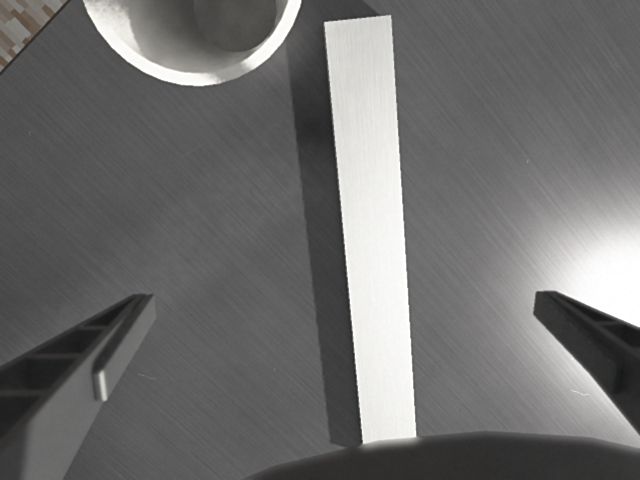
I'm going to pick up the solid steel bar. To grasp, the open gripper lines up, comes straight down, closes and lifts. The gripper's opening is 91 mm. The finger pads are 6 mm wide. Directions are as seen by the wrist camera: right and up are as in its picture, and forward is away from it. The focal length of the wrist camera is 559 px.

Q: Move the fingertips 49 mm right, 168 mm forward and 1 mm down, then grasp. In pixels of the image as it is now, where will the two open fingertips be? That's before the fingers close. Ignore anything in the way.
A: (337, 270) and (504, 268)

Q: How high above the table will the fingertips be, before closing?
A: 9 mm

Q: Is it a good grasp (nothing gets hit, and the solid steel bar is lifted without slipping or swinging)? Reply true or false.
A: true
